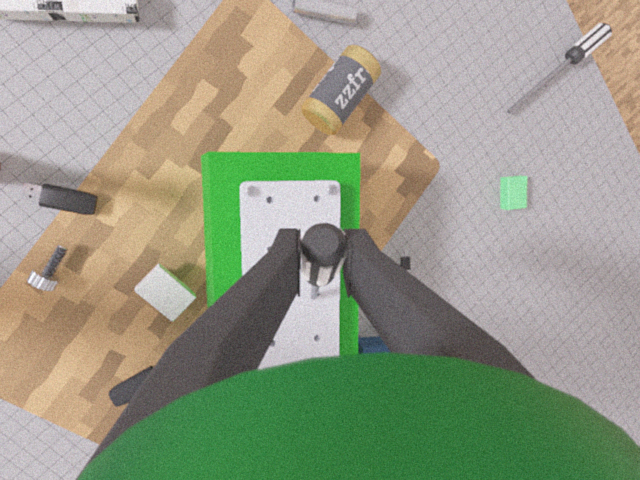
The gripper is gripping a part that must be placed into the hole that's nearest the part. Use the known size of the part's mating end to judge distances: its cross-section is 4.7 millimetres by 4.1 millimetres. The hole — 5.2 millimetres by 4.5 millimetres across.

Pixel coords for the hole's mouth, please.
(317,293)
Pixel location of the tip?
(313,296)
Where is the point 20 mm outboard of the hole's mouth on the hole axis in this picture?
(327,302)
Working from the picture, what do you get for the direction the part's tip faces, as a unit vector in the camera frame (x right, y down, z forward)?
[-0.02, 0.27, 0.96]
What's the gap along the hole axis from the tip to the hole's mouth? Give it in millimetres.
2.6 mm
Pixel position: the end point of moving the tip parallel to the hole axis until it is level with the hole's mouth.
(312,295)
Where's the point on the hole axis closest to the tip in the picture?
(318,294)
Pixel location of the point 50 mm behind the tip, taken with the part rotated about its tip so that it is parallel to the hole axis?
(341,322)
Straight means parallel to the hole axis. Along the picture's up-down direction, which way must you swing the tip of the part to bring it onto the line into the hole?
Upward
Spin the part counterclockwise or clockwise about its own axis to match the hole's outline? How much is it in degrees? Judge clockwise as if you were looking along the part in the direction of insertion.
Can't tell exactly from this view: probably between 11 degrees clockwise and 23 degrees counterclockwise. I'd look again from closer, or from another side.
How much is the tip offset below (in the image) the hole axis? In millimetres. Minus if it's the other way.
1.2
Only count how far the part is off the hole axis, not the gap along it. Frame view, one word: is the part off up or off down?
down
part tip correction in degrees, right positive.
-14
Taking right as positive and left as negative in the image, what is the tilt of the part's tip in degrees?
14°
